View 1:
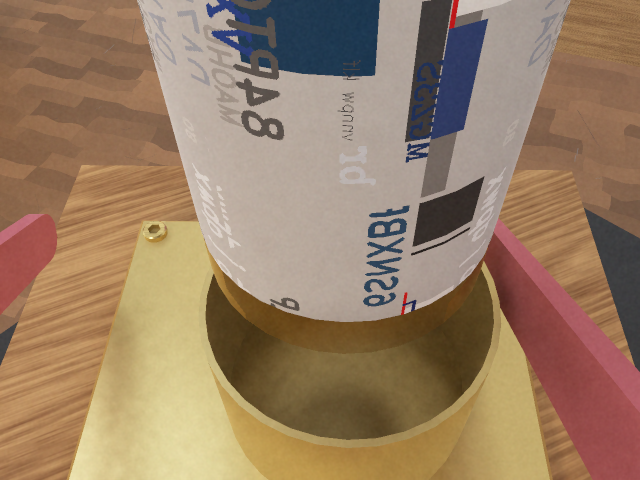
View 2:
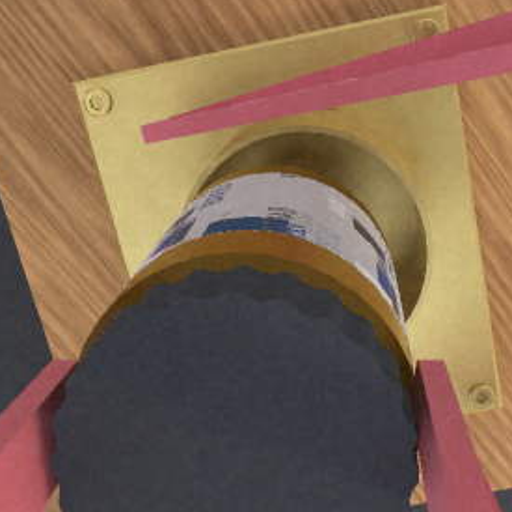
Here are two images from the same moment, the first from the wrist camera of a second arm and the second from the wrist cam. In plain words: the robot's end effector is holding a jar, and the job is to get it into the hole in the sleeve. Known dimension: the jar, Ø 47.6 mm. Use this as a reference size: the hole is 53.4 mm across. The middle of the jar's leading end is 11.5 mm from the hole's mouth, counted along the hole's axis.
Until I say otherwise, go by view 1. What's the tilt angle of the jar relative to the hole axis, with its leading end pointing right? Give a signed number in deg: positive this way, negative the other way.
0.0
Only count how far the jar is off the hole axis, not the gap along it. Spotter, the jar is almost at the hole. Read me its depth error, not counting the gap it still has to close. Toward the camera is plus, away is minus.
-5 mm
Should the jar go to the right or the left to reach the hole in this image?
The right
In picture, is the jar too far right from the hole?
No
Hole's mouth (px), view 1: (348, 298)
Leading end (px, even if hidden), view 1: (345, 238)
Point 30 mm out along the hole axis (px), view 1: (352, 187)
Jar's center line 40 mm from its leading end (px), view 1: (349, 38)
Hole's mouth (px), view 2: (304, 258)
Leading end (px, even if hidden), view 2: (278, 280)
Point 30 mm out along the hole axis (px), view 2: (298, 297)
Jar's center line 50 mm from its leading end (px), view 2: (259, 364)
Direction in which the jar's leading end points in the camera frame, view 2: [0.00, -0.38, 0.92]
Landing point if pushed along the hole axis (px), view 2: (282, 266)
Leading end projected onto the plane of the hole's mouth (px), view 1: (344, 275)
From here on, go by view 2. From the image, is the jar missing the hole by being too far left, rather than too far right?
Yes
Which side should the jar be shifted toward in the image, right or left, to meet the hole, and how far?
Right, 5 mm
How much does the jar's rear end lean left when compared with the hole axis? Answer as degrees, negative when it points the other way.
0.0
